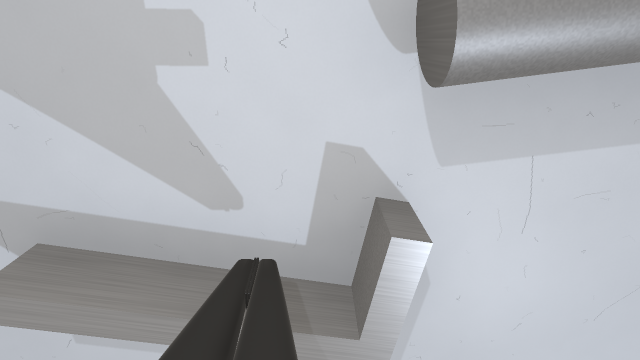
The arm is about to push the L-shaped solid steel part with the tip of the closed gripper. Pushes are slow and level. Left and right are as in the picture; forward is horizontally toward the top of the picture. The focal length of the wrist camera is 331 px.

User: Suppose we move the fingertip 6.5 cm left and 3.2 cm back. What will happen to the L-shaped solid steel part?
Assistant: It slides, and turns counterclockwise by about 15° (seen from above).

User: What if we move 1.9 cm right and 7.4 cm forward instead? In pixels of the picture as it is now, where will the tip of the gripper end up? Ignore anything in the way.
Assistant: (302, 67)
